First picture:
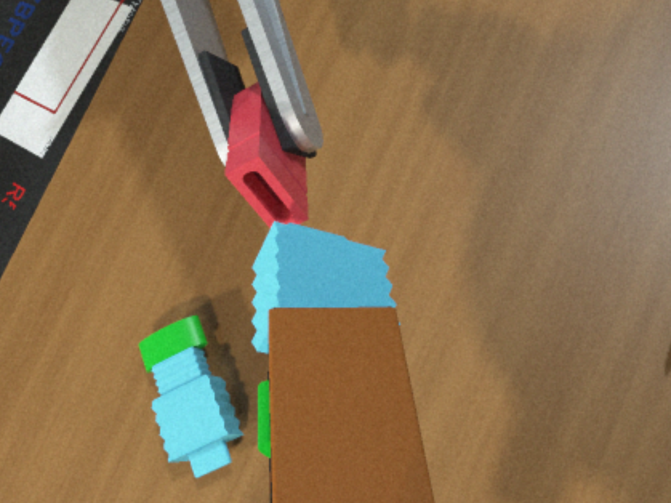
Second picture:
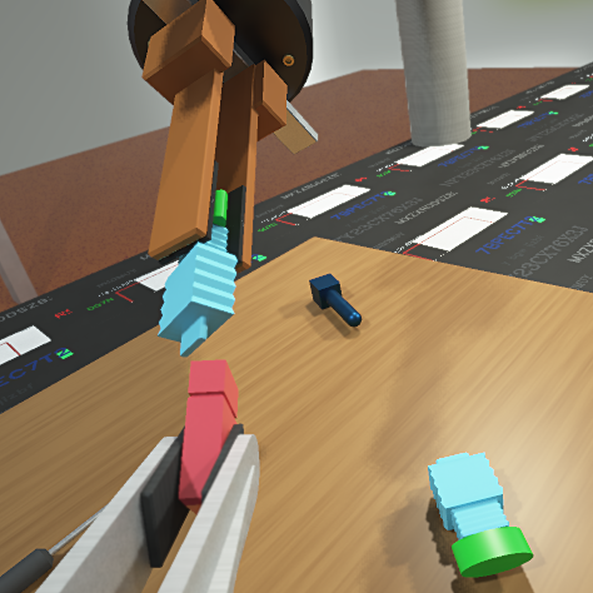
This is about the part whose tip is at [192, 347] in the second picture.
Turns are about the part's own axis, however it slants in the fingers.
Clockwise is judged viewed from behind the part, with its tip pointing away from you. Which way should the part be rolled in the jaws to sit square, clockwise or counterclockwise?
Counterclockwise
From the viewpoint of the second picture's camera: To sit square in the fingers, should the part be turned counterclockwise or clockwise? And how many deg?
Clockwise, 19°
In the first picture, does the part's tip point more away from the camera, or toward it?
Away
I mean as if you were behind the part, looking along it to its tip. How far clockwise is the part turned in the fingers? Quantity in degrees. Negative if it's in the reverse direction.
19
